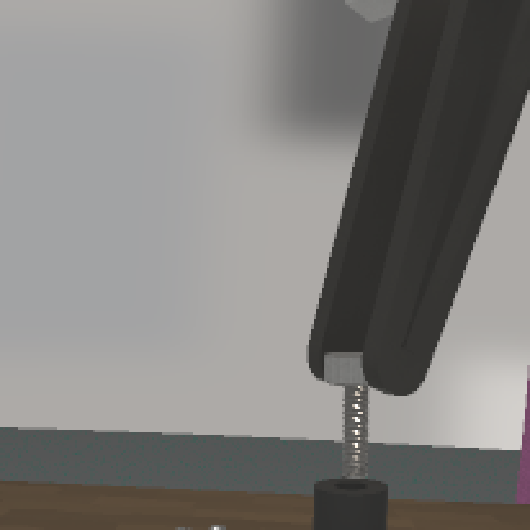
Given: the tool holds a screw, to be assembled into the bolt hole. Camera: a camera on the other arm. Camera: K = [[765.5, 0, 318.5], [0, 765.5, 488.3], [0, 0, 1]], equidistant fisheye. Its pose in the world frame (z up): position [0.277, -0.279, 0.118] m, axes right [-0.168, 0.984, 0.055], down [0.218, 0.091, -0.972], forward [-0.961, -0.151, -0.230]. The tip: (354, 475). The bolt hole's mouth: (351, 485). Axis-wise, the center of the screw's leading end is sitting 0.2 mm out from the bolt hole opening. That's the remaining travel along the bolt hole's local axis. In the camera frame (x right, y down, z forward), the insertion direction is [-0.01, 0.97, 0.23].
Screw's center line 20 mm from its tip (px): (356, 369)
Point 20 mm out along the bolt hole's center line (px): (353, 373)
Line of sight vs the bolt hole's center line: 77°
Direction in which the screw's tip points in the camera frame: [-0.01, 0.96, 0.26]
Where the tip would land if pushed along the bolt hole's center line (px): (354, 476)

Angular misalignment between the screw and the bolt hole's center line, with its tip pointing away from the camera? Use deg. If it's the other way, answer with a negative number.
2

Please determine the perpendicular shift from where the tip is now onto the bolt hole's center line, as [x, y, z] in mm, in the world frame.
[7.6, 0.3, 0.0]

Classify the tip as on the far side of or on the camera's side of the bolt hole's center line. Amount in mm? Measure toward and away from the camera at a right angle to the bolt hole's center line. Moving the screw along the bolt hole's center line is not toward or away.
Far side, 7.6 mm

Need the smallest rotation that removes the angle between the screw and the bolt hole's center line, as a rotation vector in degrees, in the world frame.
[0, -2, 0]

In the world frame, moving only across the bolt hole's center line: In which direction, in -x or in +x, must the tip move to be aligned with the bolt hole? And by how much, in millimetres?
+x, 7.6 mm
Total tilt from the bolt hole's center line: 2°
